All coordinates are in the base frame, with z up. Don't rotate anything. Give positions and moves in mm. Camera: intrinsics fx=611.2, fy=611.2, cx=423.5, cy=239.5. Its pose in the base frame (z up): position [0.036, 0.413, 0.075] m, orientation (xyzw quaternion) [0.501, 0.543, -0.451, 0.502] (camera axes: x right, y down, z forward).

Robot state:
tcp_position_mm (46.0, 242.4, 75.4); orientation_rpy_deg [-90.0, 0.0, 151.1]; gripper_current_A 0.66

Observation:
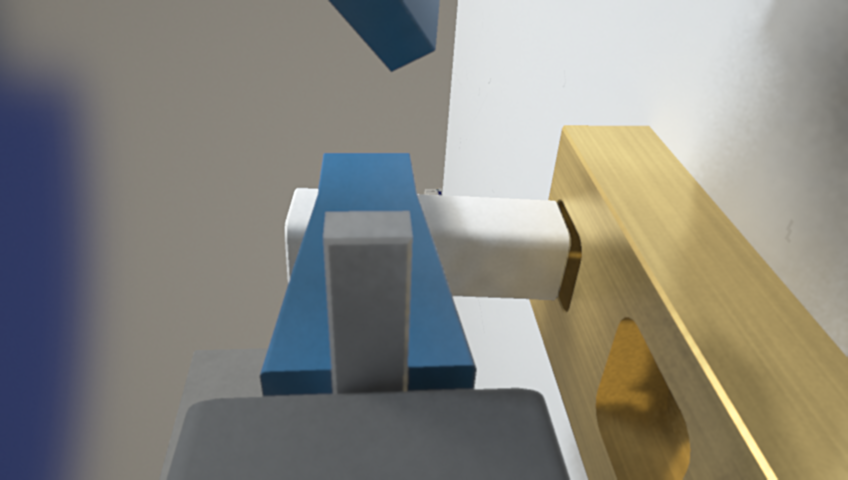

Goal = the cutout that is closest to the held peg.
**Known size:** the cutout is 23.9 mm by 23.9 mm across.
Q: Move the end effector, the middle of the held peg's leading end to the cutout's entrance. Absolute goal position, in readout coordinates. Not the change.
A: (47.2, 244.9, 74.4)

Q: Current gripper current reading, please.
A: 0.66 A

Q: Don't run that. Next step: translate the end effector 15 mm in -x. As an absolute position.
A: (31.0, 242.4, 75.4)
